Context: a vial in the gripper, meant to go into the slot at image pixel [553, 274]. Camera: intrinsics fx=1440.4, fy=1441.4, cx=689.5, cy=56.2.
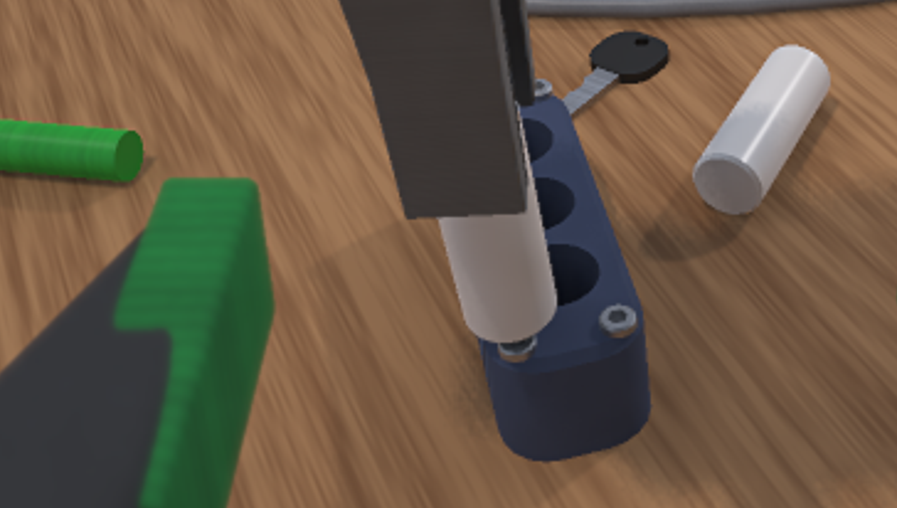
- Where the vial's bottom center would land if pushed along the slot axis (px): (514, 328)
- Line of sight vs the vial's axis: 41.9 degrees
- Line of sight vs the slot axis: 48.4 degrees
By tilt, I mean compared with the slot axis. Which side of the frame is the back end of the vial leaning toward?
Left
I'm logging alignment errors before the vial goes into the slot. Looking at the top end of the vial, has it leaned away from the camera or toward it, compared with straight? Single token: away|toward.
toward
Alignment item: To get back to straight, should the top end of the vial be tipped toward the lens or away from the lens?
The top end should be tipped 5.6° away from the lens.
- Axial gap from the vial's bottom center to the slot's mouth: 4.5 mm
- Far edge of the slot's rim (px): (548, 244)
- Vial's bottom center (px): (511, 309)
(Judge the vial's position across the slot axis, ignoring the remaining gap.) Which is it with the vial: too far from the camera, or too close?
Too close to the camera, 12.4 mm.
